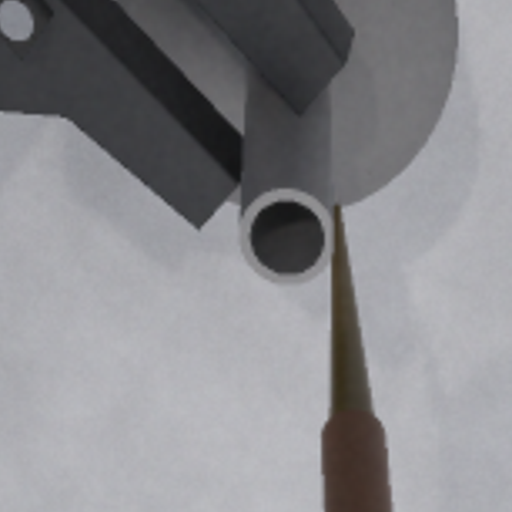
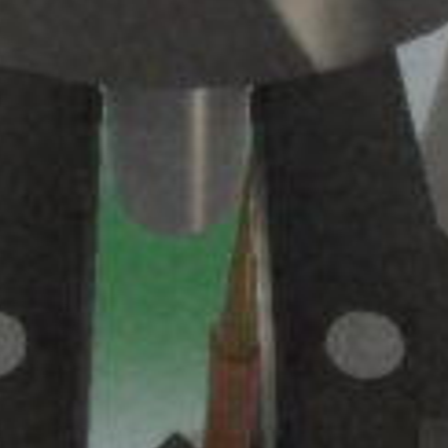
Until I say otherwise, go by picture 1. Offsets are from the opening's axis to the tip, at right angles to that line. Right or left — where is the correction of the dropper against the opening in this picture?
Left
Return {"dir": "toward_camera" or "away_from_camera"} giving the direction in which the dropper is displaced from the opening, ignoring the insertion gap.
{"dir": "toward_camera"}
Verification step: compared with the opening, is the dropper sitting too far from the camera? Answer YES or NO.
NO
